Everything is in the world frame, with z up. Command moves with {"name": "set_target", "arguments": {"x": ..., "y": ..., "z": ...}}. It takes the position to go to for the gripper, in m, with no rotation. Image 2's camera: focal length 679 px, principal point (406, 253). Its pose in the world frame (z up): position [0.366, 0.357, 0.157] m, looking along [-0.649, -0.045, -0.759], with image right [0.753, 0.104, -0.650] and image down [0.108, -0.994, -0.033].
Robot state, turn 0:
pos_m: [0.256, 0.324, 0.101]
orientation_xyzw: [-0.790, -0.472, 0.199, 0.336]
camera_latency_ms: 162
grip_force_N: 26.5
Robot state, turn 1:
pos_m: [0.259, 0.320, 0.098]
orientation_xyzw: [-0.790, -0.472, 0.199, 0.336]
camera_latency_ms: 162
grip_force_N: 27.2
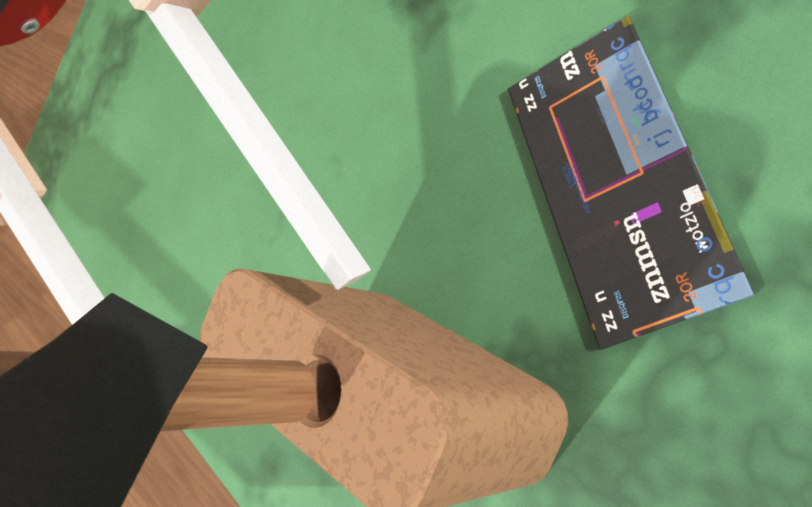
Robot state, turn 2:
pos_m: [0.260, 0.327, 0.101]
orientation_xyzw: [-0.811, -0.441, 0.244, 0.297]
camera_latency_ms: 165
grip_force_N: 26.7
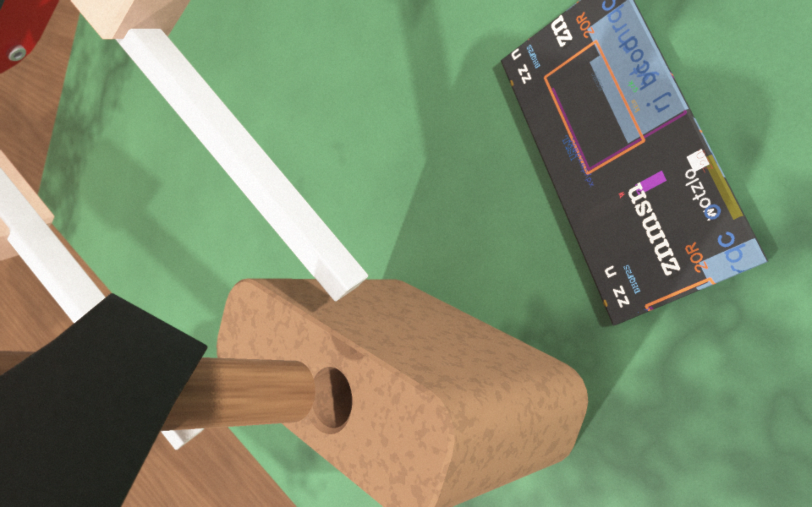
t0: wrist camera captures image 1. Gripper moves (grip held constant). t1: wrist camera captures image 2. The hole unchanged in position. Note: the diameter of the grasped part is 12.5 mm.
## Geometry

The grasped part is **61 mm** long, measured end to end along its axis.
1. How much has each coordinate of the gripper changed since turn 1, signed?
[0.001, 0.007, 0.003]
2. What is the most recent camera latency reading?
165 ms
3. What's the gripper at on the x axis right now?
0.260
